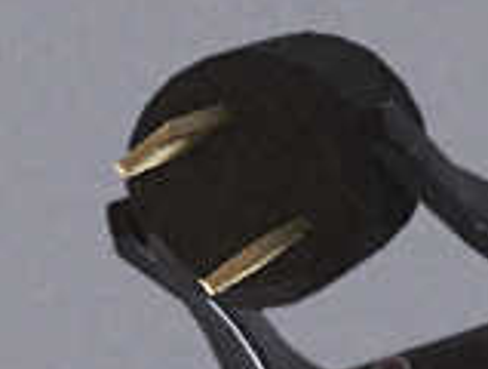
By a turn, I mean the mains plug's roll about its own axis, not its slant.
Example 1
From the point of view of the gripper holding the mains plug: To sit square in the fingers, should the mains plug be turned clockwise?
no
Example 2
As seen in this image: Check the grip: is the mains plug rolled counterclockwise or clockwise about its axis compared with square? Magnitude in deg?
counterclockwise, 17°
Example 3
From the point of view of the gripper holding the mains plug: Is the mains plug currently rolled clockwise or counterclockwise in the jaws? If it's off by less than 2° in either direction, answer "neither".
clockwise
